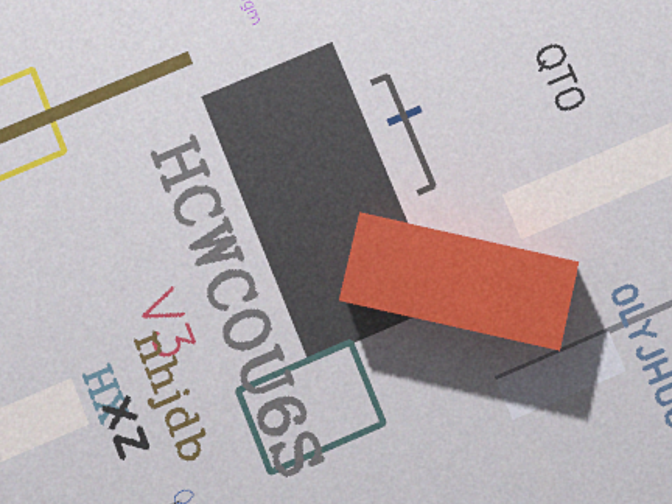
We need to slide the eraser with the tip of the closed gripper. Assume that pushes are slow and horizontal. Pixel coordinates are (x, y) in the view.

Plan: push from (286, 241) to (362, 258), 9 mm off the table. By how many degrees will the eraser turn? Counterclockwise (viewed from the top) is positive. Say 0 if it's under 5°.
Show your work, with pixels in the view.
In the view, it goes mostly right.
The center of mass is at (459, 280).
The push's line passes through the center of mass.
Pushing right, through the center of mass, slides it with almost no turn.
Answer: 0
